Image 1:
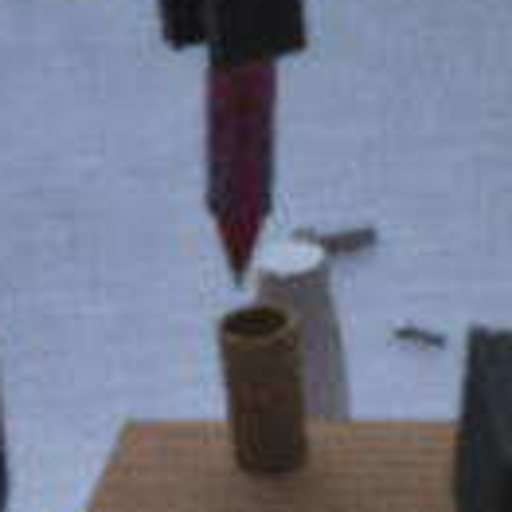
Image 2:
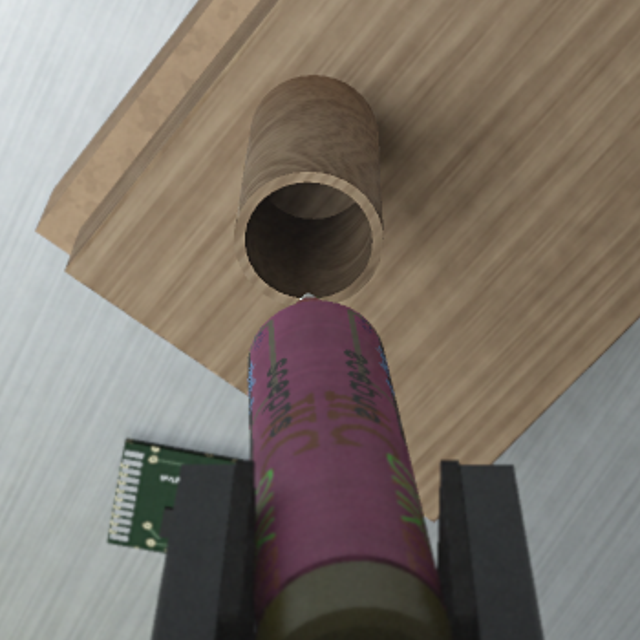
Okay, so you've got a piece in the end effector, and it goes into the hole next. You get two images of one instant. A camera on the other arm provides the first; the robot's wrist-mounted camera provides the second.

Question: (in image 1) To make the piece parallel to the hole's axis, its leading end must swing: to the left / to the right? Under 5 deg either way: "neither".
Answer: Right

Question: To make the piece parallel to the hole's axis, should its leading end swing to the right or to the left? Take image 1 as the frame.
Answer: Right
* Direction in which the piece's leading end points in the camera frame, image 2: [-0.07, -0.38, 0.92]
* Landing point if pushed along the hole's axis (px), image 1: [243, 326]
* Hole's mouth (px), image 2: [308, 241]

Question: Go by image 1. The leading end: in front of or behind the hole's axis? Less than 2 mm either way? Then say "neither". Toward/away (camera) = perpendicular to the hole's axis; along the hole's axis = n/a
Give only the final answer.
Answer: neither

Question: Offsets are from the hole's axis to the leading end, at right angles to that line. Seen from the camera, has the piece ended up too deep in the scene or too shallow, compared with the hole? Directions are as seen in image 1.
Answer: Too shallow
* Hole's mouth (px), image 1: [255, 322]
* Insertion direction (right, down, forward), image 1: [0.11, 0.90, 0.41]
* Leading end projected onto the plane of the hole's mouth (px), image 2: [309, 265]
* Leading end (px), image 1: [238, 289]
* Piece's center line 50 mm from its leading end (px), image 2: [332, 484]
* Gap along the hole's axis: 10.1 mm

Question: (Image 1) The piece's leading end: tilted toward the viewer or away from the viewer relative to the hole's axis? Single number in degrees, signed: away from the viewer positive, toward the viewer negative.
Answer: 1.1
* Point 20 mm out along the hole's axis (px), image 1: [246, 246]

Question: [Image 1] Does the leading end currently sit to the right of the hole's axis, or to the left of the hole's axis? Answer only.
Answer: Left

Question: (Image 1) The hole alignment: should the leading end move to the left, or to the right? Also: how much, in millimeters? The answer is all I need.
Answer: Right, 3.0 mm
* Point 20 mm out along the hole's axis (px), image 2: [305, 311]
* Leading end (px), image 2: [308, 299]
